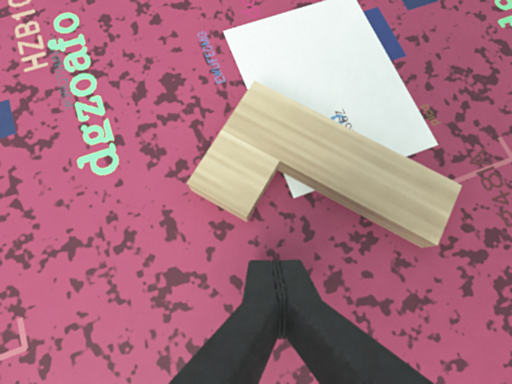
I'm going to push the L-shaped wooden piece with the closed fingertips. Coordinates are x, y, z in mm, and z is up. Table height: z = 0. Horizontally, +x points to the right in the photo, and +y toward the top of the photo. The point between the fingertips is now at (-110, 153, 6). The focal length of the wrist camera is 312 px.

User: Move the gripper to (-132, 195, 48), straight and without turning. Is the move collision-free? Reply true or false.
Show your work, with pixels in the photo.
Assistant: Path of the gripper's tip: (275, 276) to (211, 137)
Height above the table: 6 mm to 48 mm
Nothing is in the way.
Answer: true
